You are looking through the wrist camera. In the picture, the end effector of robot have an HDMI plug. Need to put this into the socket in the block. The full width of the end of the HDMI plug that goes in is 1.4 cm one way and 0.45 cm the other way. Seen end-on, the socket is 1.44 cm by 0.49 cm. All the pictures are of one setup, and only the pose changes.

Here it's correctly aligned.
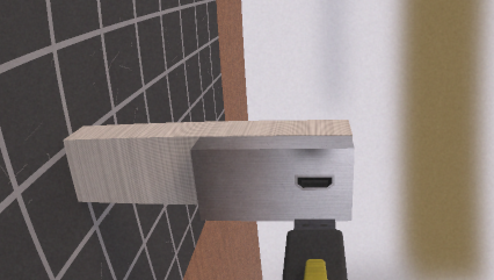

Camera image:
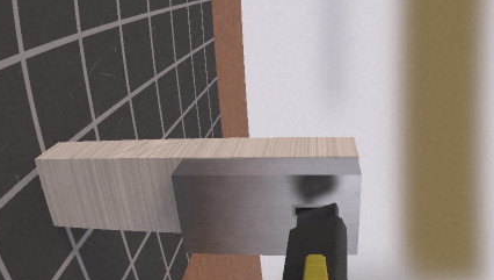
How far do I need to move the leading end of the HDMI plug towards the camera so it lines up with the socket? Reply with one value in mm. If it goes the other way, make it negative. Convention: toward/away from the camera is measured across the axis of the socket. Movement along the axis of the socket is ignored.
-4
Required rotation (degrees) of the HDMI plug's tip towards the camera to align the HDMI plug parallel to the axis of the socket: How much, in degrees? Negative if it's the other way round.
-8
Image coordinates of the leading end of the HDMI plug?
[319, 212]
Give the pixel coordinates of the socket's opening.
[315, 213]

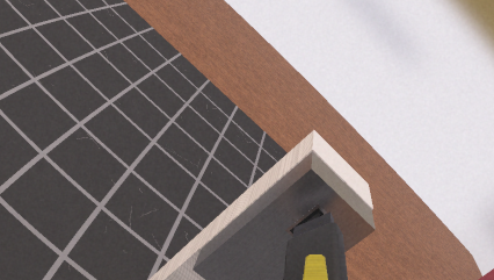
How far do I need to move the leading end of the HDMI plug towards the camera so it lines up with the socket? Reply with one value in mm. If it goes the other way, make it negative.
-4
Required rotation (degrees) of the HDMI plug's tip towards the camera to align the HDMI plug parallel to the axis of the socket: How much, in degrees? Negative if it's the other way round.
+1
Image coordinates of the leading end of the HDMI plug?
[314, 224]
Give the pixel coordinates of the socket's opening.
[308, 223]

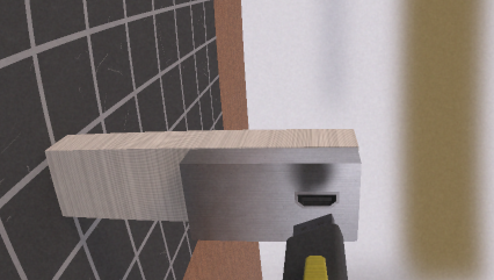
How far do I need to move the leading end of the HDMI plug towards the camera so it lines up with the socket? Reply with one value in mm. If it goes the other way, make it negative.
+1
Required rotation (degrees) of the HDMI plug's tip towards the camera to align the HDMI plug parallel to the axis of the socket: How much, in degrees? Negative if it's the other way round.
0
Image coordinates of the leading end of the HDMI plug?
[314, 224]
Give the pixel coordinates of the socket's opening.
[316, 200]

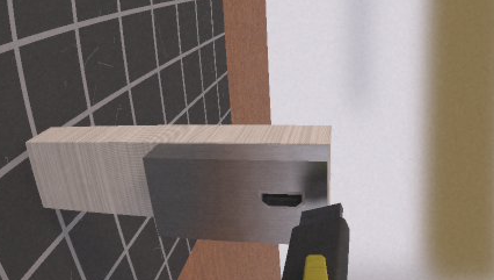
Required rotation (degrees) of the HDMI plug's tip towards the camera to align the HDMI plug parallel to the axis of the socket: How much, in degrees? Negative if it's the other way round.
-9
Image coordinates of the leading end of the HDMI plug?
[323, 211]
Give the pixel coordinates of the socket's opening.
[281, 200]

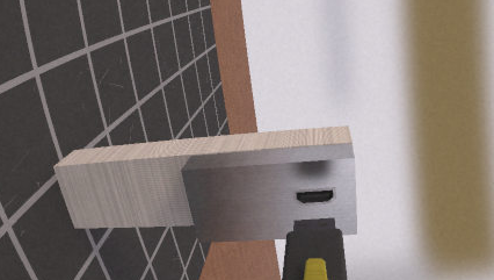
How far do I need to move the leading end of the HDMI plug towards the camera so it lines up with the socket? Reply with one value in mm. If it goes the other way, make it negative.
0
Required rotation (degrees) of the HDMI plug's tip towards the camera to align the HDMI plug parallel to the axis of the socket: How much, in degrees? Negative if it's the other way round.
0
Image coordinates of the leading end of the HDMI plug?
[314, 224]
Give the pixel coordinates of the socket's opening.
[314, 196]

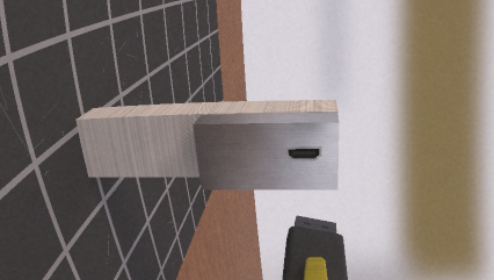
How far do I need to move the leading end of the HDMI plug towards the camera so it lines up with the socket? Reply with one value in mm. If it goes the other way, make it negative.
+3
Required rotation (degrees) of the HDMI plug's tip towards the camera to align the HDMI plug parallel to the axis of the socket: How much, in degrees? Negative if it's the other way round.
+1
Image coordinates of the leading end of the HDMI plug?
[314, 224]
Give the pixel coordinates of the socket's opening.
[303, 153]

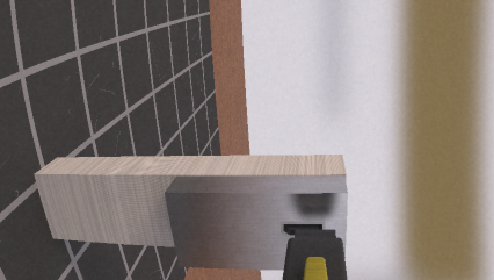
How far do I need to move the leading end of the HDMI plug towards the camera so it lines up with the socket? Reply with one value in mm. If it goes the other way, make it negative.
-3
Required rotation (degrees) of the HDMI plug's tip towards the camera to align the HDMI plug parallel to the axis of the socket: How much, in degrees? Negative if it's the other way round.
+6
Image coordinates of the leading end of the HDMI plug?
[315, 234]
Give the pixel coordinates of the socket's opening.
[303, 229]
